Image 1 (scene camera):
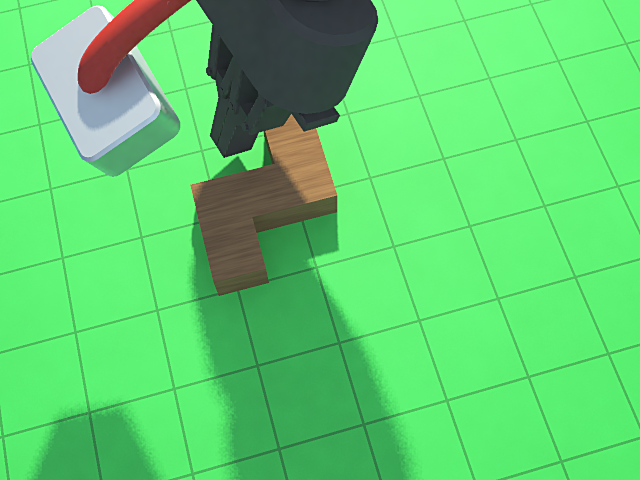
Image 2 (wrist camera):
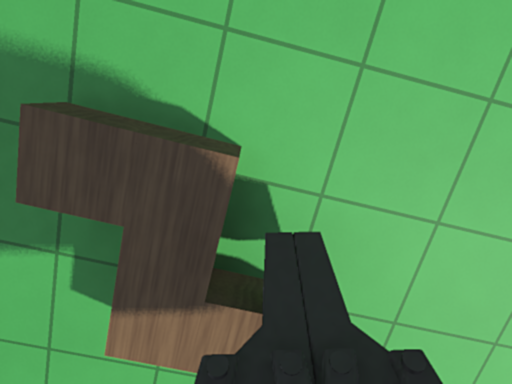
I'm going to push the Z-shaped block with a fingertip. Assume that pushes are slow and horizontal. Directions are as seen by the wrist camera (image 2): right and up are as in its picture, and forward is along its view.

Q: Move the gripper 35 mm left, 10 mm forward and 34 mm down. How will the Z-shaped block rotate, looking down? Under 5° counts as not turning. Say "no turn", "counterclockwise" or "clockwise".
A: clockwise

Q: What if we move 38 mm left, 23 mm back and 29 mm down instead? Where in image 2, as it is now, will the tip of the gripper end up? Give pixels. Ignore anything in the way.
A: (156, 379)

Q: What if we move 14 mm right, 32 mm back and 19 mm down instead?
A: (367, 358)

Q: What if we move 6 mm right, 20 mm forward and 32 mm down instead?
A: (300, 326)

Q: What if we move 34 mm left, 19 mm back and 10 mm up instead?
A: (174, 230)

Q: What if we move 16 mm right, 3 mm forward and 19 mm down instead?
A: (337, 308)
